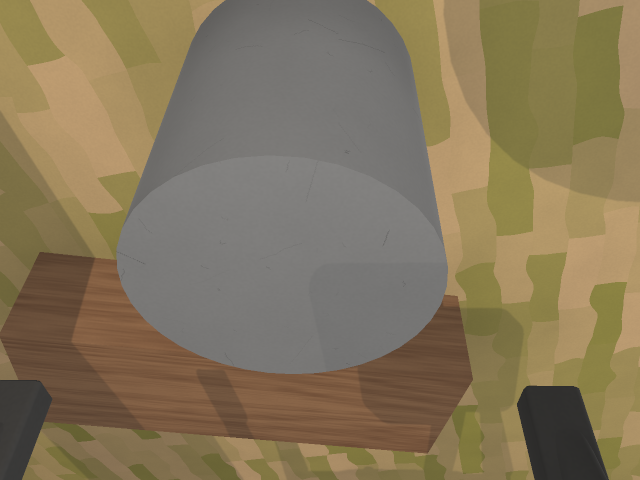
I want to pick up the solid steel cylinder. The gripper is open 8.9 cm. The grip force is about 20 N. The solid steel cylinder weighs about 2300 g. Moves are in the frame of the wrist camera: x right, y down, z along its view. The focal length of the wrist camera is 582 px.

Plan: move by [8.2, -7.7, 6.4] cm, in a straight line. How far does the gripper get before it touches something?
About 3.1 cm

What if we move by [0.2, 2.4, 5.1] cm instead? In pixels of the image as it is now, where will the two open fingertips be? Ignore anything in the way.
[142, 427] and [463, 431]

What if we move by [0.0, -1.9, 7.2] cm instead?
[155, 271] and [439, 273]

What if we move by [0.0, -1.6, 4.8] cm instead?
[130, 284] and [458, 286]
